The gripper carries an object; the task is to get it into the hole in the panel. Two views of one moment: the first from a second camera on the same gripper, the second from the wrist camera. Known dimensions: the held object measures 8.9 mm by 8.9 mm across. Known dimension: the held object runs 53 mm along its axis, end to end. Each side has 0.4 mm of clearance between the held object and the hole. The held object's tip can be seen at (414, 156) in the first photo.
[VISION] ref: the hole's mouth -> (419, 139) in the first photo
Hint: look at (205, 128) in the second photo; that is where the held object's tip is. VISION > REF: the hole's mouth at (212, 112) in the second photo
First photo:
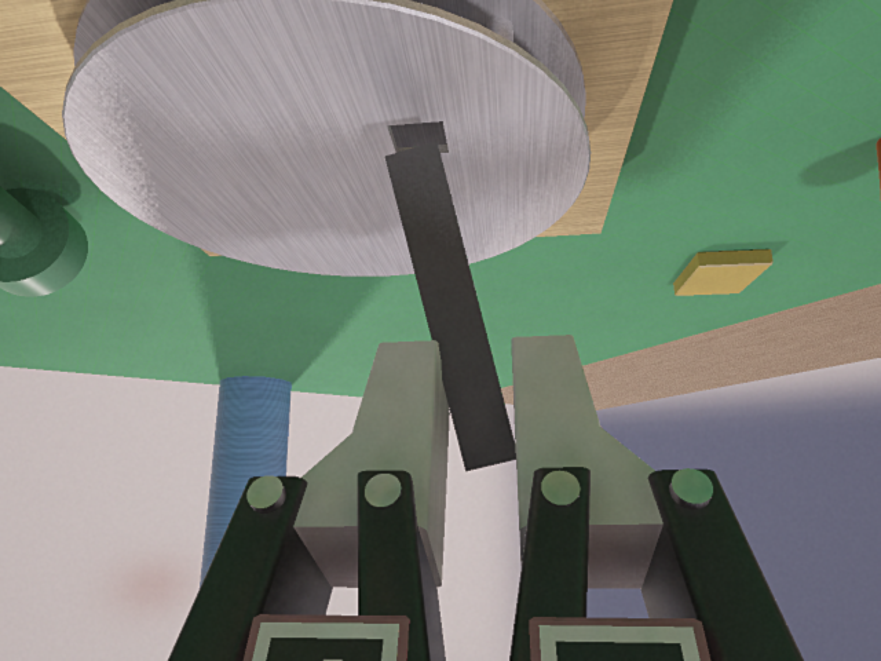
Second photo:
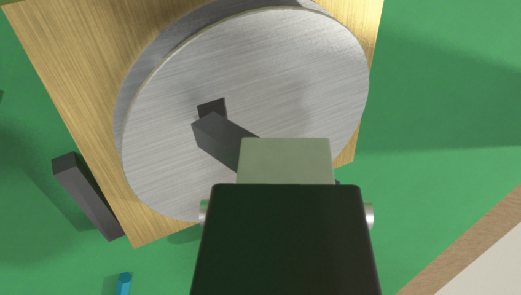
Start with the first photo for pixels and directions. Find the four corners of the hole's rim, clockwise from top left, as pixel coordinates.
(386, 125), (442, 121), (448, 152), (397, 156)
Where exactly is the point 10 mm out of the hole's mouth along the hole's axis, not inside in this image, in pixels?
(419, 189)
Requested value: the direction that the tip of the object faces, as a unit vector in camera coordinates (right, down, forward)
[-0.25, -0.97, 0.01]
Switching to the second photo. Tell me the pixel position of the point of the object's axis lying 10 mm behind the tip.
(223, 140)
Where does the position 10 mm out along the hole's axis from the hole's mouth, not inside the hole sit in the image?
(223, 130)
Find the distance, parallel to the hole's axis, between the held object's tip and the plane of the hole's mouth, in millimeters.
6 mm
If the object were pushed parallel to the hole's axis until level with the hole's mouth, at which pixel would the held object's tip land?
(199, 117)
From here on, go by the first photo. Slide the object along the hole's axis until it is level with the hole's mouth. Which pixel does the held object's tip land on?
(414, 123)
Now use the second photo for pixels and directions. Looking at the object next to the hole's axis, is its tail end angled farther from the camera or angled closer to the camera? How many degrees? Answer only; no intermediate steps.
8° closer
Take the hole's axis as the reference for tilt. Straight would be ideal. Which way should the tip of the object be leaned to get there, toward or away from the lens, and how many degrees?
Toward the lens, 8°
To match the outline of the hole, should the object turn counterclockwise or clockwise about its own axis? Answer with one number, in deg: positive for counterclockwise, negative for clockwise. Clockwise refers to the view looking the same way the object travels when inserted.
0
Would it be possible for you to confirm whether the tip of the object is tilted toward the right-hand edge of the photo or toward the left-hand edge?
It is tilted toward the left-hand edge.
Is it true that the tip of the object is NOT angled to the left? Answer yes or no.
no
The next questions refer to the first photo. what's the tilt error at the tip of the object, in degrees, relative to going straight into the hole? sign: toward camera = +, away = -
+15°
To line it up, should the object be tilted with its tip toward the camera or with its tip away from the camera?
Tilt it 15° with its tip away from the camera.
